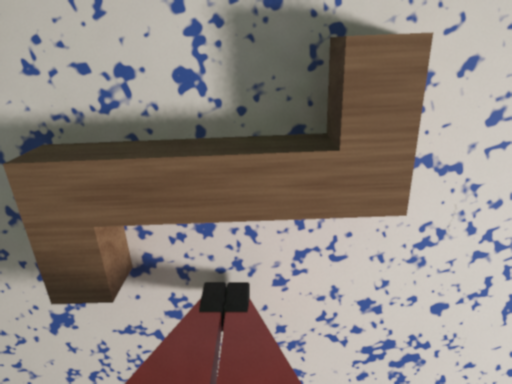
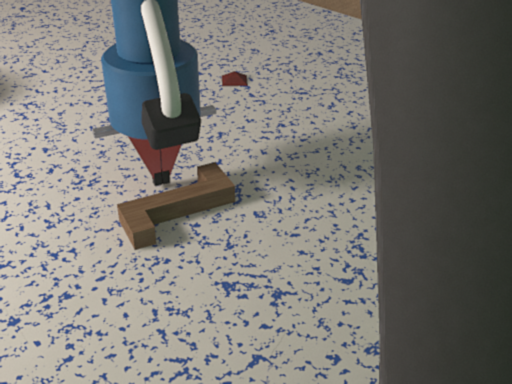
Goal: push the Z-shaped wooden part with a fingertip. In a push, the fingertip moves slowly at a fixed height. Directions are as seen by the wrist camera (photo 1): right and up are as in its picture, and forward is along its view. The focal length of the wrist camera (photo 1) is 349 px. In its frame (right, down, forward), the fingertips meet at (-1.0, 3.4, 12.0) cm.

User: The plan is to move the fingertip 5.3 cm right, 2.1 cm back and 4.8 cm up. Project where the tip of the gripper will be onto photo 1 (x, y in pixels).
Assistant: (406, 141)

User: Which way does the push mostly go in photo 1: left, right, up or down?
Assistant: right

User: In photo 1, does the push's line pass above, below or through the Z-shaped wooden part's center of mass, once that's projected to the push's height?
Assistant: Below it

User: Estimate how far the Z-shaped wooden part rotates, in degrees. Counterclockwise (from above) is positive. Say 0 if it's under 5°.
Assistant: 15

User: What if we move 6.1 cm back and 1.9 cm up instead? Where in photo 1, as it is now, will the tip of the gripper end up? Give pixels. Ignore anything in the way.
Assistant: (197, 282)
